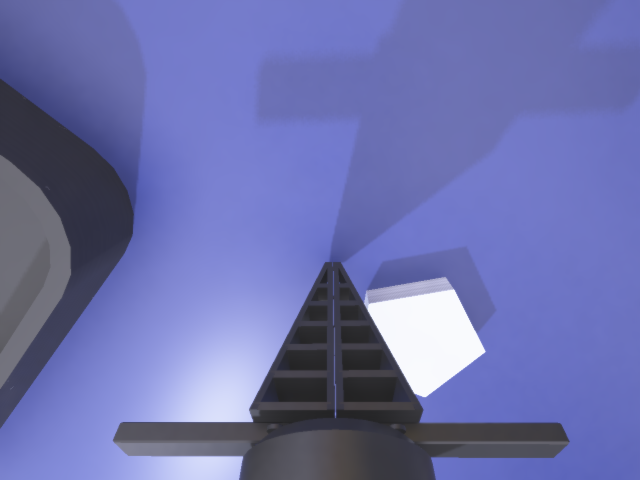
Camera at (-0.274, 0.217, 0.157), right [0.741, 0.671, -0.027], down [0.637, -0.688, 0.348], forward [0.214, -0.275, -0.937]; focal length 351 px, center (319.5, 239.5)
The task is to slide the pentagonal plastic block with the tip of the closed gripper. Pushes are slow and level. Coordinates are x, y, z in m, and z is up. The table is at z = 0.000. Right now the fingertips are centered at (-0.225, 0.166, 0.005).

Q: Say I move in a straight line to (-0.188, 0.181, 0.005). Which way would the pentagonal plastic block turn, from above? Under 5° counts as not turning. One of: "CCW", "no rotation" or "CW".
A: CW

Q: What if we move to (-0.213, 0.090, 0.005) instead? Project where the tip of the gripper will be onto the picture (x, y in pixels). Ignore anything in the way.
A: (253, 374)

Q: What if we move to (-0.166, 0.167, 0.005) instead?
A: (418, 337)

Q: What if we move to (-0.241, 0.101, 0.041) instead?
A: (199, 383)
